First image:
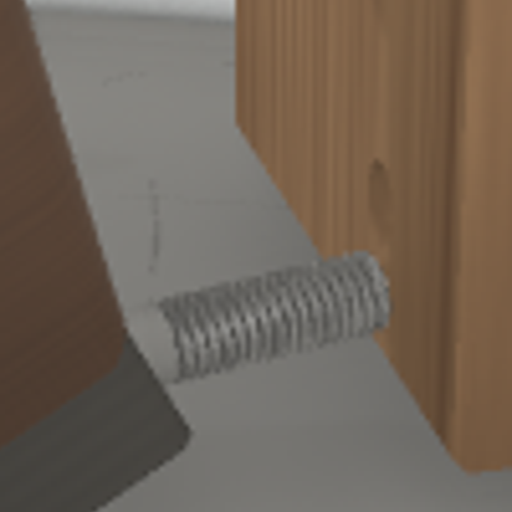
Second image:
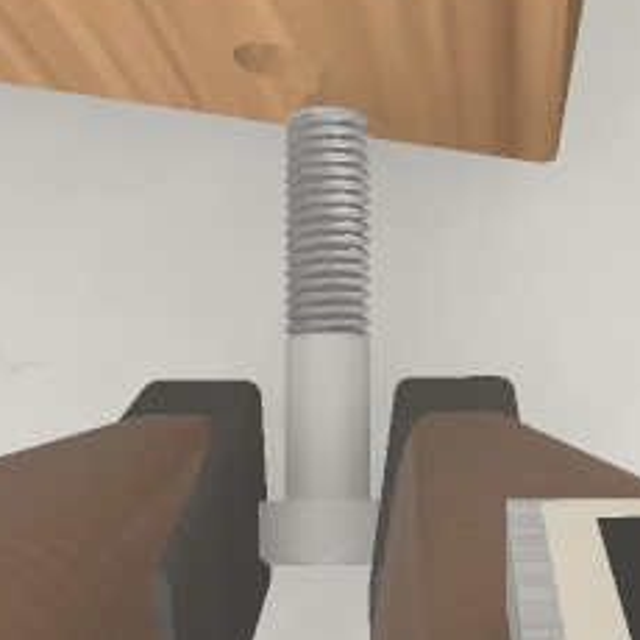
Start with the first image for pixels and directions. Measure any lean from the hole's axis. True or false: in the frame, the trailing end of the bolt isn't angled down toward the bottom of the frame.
False

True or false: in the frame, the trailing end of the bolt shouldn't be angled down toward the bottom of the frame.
True

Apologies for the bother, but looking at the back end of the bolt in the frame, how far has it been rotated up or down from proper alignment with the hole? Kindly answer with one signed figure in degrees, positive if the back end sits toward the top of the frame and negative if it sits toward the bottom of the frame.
-8°

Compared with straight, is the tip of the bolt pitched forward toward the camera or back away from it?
The tip is pitched back away from the camera.

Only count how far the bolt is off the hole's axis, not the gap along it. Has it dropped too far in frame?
Yes
